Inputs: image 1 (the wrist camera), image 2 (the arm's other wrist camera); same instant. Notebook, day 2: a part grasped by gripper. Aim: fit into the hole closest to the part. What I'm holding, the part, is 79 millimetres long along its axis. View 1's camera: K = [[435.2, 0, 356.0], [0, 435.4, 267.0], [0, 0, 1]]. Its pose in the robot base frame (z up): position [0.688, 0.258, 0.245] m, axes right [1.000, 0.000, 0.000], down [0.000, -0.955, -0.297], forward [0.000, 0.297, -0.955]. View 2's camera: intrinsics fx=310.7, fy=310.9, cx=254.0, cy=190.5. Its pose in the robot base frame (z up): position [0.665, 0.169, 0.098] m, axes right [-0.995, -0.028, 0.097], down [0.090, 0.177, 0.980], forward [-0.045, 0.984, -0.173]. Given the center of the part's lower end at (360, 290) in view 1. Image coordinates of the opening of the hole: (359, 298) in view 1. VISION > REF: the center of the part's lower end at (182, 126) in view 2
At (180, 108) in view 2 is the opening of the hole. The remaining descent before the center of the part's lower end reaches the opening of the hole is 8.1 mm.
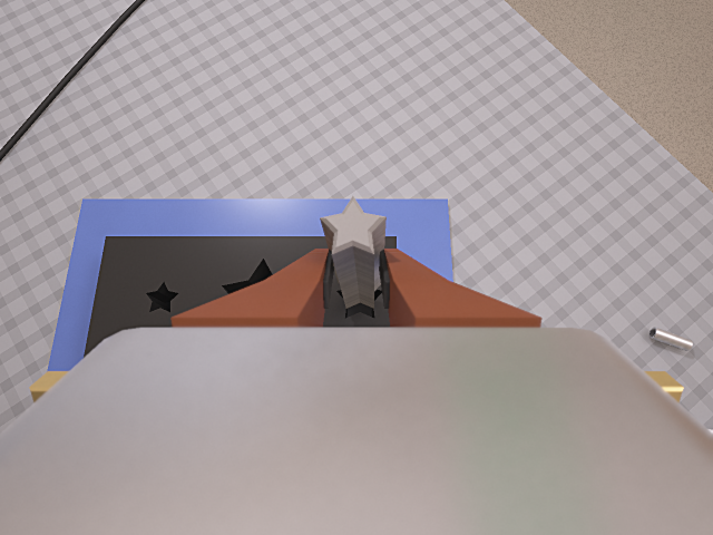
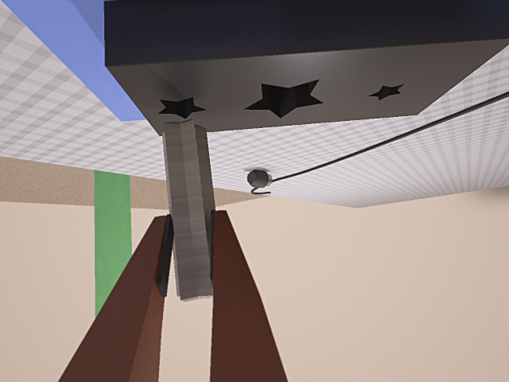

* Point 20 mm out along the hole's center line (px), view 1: (360, 288)
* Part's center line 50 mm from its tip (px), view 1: (356, 256)
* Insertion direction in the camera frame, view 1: [0.00, 0.30, 0.95]
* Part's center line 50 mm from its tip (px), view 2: (193, 231)
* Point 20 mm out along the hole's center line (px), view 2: (183, 148)
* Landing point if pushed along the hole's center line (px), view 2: (181, 110)
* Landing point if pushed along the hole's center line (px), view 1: (360, 294)

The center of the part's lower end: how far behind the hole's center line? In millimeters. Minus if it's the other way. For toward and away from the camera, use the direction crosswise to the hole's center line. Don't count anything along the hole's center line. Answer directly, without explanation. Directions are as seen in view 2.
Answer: 1.9

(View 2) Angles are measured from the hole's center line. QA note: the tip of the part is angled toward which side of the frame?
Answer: Left

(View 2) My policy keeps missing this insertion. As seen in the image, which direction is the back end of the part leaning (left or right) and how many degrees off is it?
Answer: Right, 2 degrees

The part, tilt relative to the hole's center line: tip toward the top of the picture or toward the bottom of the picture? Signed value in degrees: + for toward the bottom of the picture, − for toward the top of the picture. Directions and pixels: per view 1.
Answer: 1
